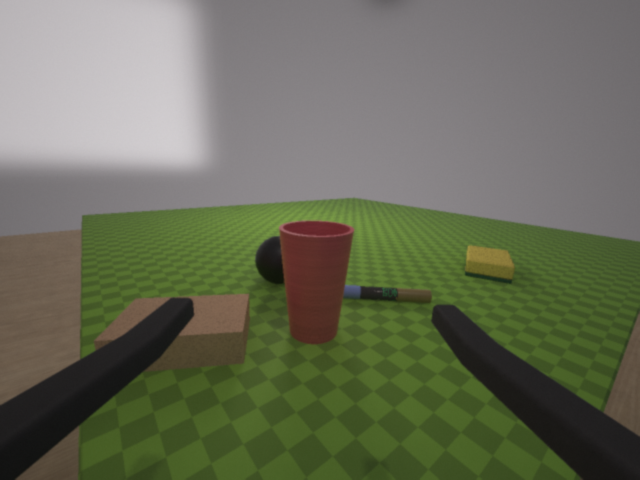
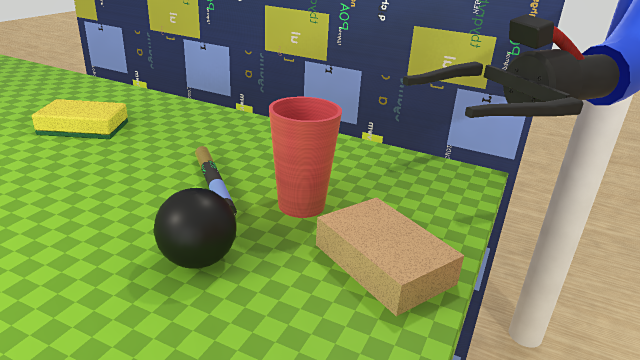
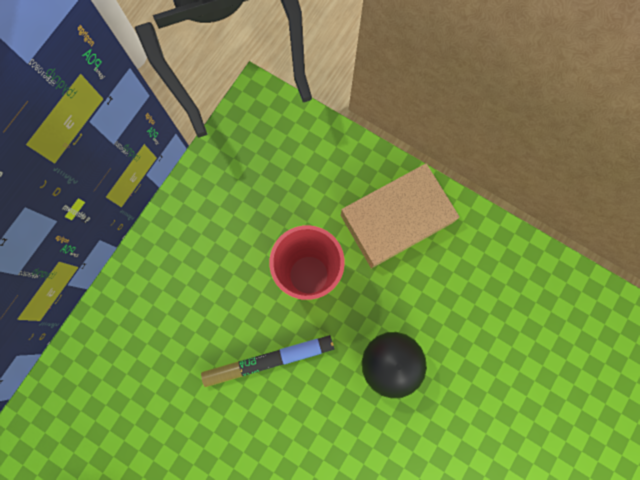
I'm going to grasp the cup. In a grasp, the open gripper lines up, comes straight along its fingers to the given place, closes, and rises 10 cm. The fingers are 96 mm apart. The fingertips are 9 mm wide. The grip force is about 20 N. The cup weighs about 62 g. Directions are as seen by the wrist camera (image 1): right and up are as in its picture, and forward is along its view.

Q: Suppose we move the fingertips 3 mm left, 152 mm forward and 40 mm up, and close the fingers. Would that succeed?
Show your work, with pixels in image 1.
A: Open fingertips: (262, 226) and (365, 229)
Their height above the table: 102 mm
Way in: clear.
The fingers overlap it by 43 mm from their tips.
Width at the pads: 66 mm
Once gripped, the pads press on it head-on.
Weight: about 62 g
Center of mass: (315, 282)
The pads can hold that.
Answer: Yes.

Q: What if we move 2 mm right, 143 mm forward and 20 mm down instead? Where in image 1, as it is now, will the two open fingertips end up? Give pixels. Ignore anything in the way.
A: (266, 292) and (372, 295)

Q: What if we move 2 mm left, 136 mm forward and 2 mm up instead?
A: (259, 269) and (369, 272)
